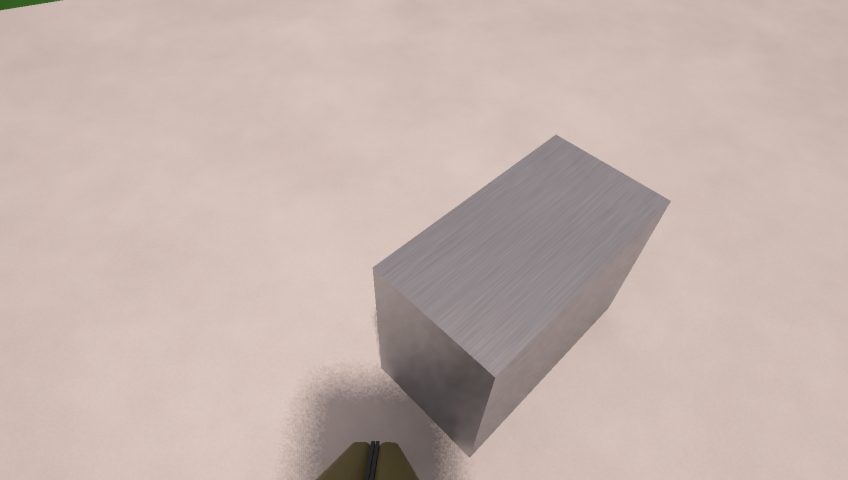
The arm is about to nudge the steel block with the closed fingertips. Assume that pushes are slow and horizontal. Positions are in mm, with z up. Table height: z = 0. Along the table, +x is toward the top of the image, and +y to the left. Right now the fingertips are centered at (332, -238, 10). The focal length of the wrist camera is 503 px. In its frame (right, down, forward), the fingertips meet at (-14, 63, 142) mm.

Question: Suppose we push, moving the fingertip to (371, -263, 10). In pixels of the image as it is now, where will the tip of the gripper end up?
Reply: (456, 343)

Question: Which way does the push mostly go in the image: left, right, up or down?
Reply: up

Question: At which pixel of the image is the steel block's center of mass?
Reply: (514, 291)

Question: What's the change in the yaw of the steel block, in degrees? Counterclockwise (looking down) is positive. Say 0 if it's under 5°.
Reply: -7
